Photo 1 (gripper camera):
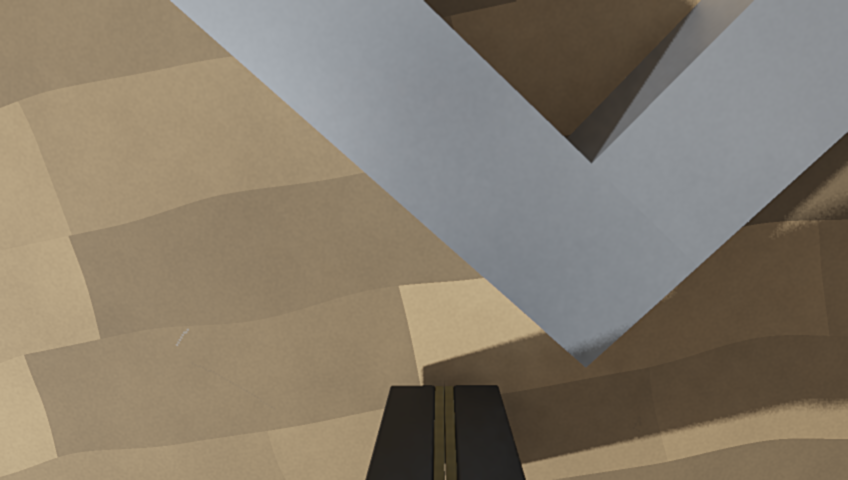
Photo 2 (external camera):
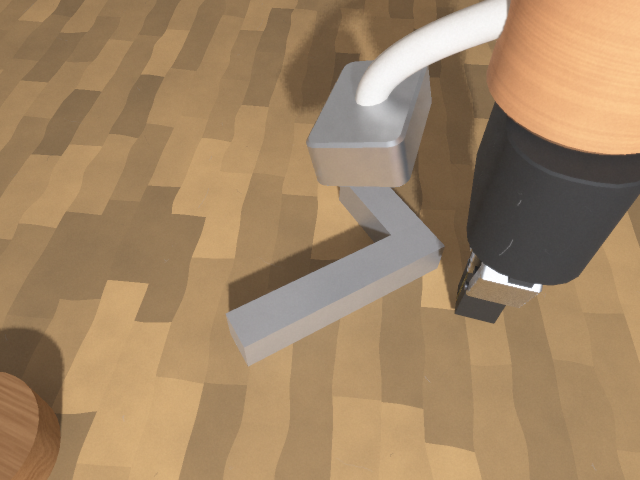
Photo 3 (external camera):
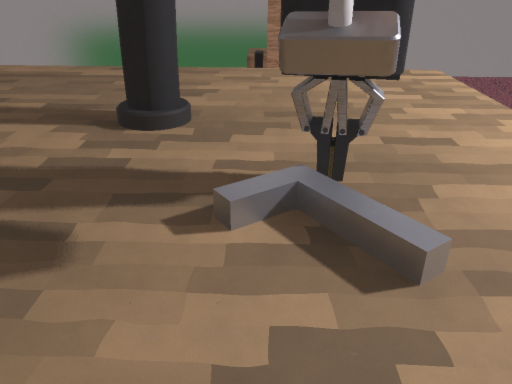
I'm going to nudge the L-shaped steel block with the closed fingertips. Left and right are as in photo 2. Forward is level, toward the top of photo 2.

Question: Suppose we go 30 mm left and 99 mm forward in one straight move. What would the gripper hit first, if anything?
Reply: The L-shaped steel block
